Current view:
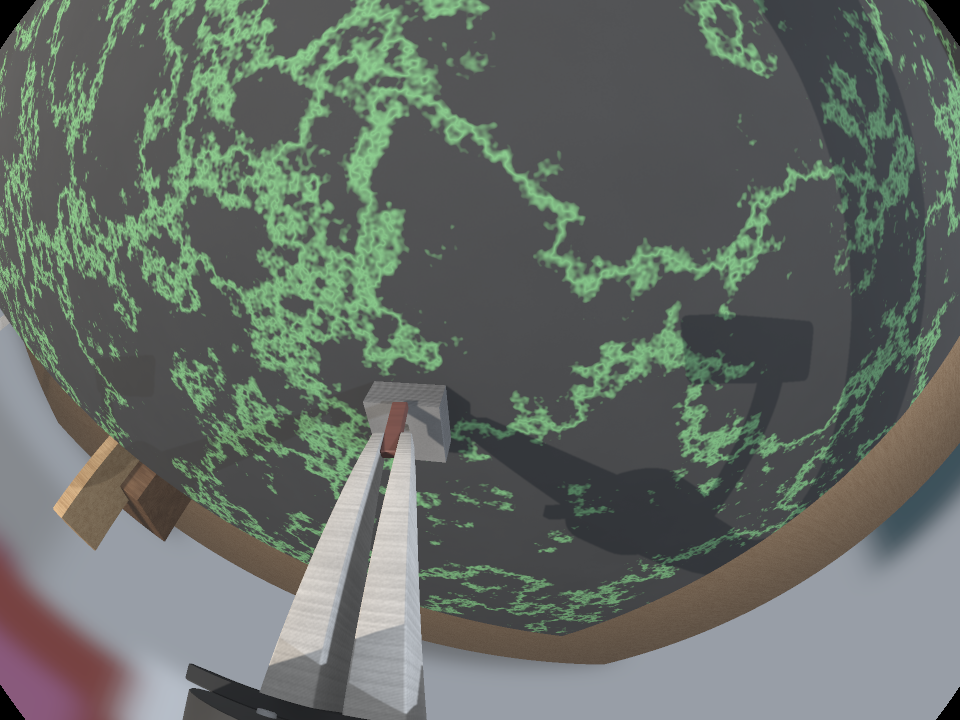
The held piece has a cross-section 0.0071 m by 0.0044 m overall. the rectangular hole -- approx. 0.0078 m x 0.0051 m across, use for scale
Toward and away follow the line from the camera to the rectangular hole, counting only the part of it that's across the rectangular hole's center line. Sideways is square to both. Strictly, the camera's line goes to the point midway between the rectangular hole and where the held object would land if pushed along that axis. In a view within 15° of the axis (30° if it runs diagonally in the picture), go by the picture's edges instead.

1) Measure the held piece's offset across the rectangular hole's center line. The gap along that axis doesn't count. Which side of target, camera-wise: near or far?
Near.
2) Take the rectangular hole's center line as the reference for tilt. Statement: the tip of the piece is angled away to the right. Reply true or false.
false
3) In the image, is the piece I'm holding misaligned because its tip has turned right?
No
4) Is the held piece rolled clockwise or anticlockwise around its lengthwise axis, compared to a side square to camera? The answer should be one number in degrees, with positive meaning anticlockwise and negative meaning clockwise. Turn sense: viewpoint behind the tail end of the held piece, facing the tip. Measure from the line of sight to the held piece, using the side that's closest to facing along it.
+19
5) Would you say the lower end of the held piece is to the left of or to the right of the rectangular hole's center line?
left
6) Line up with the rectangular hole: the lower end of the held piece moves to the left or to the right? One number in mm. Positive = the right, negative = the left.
+4.3
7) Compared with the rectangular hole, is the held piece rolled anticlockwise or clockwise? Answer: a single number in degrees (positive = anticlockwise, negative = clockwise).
0
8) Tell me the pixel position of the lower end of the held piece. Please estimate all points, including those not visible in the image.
(400, 404)
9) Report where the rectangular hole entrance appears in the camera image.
(401, 427)
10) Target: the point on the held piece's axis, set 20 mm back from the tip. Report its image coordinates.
(393, 436)
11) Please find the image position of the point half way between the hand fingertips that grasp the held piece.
(394, 437)
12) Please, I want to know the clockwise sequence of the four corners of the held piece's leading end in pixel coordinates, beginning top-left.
(393, 402), (406, 401), (407, 407), (394, 407)
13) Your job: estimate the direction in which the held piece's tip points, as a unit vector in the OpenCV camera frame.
[-0.02, -0.56, 0.83]
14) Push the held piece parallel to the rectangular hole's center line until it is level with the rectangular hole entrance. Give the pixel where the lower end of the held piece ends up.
(401, 402)
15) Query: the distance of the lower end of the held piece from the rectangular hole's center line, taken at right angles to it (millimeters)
15.7
